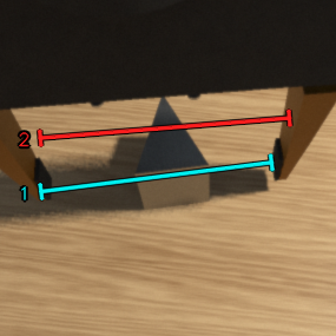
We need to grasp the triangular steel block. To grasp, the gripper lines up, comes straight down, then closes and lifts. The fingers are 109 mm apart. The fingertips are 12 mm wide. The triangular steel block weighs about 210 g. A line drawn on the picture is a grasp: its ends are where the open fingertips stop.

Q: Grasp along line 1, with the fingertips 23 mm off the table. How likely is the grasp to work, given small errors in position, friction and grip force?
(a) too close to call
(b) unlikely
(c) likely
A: c
